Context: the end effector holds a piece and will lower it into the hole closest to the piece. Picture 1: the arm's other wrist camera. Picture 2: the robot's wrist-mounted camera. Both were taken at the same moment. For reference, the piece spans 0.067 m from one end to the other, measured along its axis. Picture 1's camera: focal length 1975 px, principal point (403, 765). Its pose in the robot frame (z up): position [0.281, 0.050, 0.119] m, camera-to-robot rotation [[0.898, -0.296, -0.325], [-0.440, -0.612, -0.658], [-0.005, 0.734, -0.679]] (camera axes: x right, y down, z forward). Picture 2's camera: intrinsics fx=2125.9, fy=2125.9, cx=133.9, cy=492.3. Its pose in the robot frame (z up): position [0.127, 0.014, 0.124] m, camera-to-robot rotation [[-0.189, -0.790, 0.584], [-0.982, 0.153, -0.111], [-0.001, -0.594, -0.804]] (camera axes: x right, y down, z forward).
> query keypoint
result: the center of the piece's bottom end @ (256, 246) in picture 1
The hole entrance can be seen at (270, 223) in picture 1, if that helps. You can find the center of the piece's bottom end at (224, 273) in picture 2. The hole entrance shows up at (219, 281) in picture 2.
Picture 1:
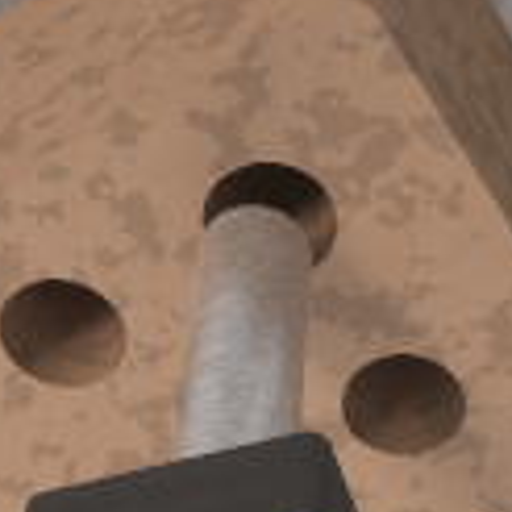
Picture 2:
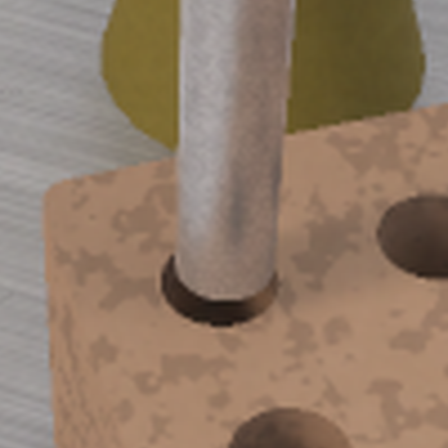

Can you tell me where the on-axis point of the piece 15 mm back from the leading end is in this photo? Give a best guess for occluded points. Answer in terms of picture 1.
(243, 375)
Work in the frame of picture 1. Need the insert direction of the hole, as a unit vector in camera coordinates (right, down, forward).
[0.00, -0.73, 0.68]
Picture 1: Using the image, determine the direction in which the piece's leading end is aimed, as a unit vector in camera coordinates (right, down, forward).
[0.00, -0.73, 0.68]
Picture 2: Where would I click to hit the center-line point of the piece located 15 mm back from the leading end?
(231, 135)
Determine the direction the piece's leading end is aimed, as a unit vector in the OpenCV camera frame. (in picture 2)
[0.00, 0.59, 0.80]
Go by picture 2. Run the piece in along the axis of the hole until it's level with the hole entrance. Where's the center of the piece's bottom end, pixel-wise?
(223, 291)
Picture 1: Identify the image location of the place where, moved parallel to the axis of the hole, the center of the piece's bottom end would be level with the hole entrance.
(258, 230)
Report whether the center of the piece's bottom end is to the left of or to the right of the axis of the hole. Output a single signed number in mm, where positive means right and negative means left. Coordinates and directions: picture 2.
0
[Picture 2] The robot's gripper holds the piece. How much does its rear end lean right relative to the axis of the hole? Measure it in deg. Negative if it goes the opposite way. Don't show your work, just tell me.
0.0
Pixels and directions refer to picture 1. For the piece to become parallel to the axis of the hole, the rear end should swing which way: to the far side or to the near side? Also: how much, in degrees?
0.0 degrees
